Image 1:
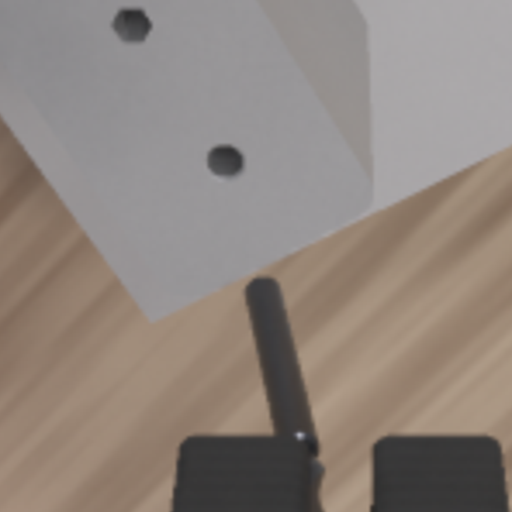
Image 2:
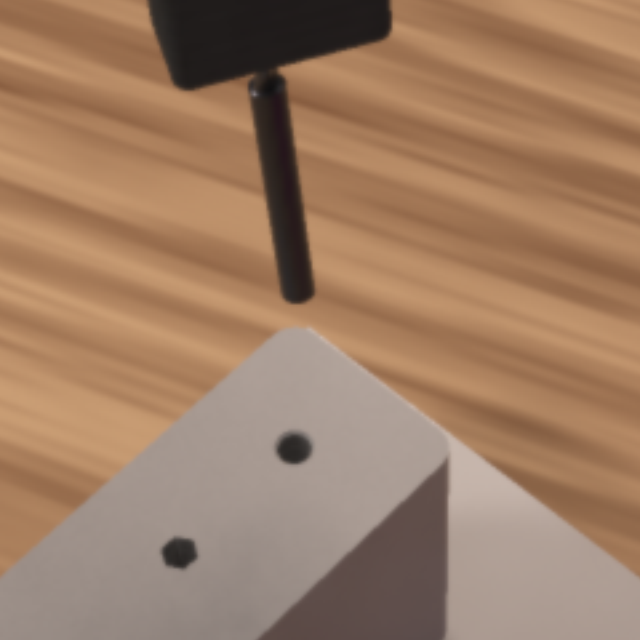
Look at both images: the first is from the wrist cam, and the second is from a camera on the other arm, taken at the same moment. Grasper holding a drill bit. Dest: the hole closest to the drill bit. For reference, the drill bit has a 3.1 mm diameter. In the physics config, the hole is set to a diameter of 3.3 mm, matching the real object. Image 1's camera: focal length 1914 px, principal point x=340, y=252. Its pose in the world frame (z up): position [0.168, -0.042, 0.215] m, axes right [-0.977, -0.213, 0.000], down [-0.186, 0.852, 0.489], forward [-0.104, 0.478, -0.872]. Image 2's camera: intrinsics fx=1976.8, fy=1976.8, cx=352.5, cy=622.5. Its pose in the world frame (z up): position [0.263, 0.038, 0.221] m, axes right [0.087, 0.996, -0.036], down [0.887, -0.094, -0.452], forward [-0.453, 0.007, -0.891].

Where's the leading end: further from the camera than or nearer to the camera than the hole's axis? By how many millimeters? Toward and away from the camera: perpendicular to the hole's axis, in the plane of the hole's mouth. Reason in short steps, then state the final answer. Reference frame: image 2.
Image 2: leading end at x=298, y=293, hole at x=294, y=447
Image 1: leading end at x=262, y=290, hole at x=224, y=163
Let g be the gap along the axis, d the offset away from image 2's camera, and s the offset to the right in image 2
s ≈ 1.9 mm
In image 2 it looks 13.4 mm out along the axis: 0.53 g + 0.85 d - 0.01 s = 13.4
In image 1 it looks 4.3 mm across the axis (right is positive): 1.0 d - 0.06 s = 4.3
Solving: g = 18.2 mm, d = 4.4 mm
=> further, 4.4 mm

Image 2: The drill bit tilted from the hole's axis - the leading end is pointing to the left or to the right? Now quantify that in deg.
right, 2 degrees

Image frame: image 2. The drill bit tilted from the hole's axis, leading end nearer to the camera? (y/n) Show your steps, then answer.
Leading end at x=298, y=293
20 mm back along its center line: x=271, y=116
If it were straight, that would be at x=283, y=142
The difference has a component of 28.3 px further from the camera
At about 9.77 px/mm, that's 28.3 / 9.77 = 2.9 mm
Its rear end leans asin(2.9 / 20) = 8° that way, so its leading end points nearer to the camera
=> yes
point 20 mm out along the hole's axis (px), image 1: x=211, y=273
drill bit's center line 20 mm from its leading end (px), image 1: x=293, y=424
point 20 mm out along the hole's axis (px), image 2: x=279, y=324
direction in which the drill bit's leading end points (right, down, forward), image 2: [0.08, 0.57, 0.82]
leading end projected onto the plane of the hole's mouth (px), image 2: x=309, y=406
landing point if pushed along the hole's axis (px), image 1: x=269, y=189

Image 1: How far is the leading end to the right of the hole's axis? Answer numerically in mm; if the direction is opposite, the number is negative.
+4.3
